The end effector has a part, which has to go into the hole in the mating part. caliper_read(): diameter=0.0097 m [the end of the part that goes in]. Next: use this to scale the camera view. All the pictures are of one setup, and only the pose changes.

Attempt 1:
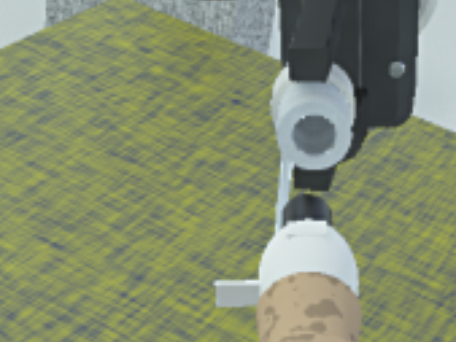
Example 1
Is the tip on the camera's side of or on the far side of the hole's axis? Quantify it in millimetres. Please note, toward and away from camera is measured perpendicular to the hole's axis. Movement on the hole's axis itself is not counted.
7.8 mm to the camera's side
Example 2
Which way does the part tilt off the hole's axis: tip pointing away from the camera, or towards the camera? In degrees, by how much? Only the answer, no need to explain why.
0°
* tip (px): (306, 215)
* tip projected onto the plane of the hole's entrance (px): (304, 105)

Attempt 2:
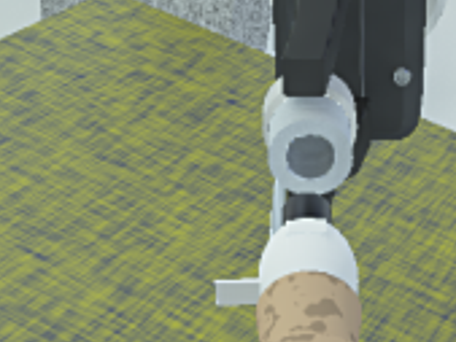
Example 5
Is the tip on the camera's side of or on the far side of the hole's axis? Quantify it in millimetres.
1.0 mm to the far side
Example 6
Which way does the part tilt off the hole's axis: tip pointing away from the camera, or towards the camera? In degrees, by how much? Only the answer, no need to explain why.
0°
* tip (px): (306, 212)
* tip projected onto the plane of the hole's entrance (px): (305, 162)

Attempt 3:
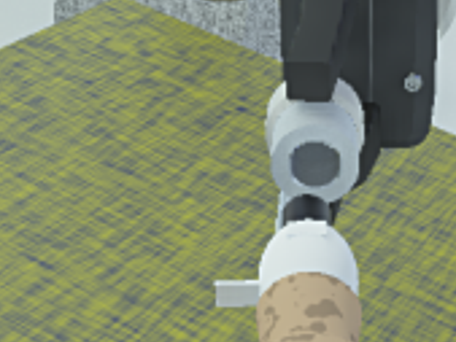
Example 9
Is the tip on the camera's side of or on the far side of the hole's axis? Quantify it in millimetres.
5.0 mm to the far side
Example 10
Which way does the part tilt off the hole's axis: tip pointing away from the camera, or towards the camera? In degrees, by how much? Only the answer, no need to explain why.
0°
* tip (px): (306, 215)
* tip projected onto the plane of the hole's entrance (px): (307, 188)

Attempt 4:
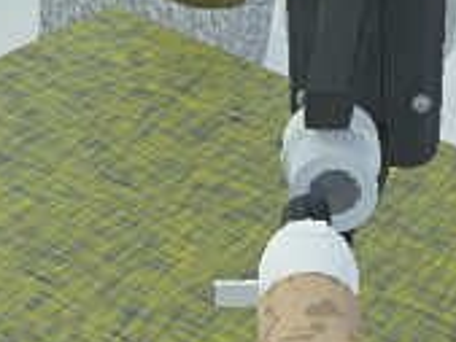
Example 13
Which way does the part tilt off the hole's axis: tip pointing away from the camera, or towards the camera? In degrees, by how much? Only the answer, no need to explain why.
0°
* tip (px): (306, 215)
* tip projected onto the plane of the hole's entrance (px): (306, 194)

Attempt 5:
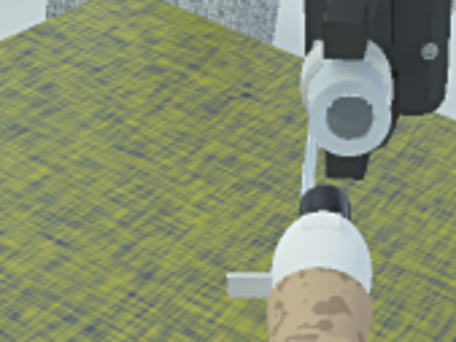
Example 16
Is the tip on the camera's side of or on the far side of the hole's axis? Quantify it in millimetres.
2.7 mm to the far side
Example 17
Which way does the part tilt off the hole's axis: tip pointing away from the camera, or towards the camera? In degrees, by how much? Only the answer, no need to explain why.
2° towards
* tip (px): (325, 205)
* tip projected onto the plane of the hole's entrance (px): (321, 132)

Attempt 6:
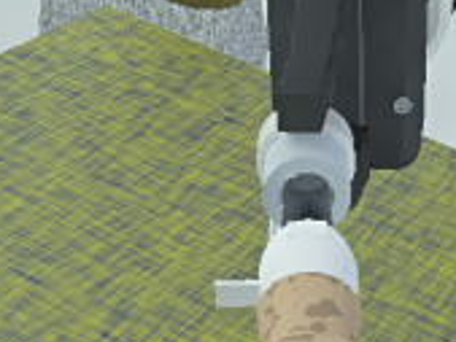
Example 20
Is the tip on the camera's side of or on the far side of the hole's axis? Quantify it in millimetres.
0.0 mm
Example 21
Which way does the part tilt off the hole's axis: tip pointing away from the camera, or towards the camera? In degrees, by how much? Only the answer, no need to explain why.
0°
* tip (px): (306, 215)
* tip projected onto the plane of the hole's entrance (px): (306, 197)

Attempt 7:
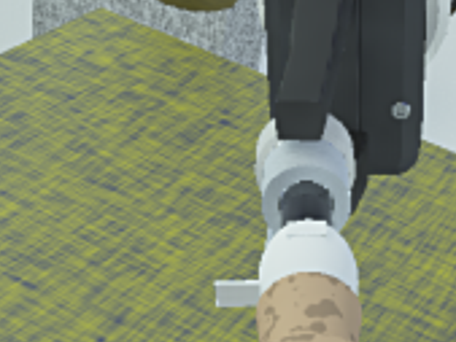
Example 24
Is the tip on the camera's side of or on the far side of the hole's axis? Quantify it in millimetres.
0.1 mm to the camera's side
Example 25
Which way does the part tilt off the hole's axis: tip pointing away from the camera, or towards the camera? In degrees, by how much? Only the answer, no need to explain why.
0°
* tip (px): (306, 215)
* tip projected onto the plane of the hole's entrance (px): (306, 205)

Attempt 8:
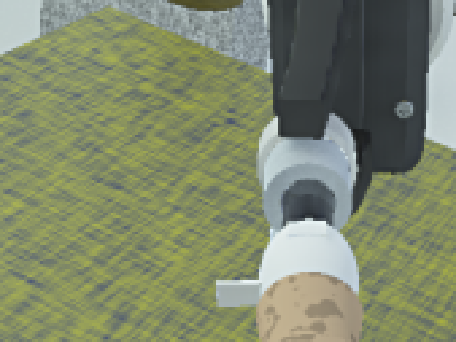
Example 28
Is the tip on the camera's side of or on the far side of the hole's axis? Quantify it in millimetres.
0.0 mm
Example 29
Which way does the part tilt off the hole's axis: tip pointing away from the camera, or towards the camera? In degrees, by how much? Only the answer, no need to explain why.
0°
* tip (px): (307, 215)
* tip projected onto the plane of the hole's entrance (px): (307, 203)
